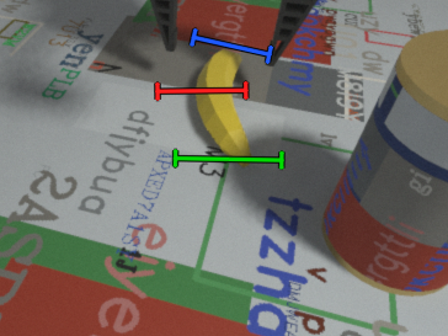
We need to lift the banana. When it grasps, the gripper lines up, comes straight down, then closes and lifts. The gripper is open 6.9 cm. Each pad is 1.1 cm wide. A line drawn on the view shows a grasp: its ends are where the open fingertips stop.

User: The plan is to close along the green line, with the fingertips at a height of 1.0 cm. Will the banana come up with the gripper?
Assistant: No.
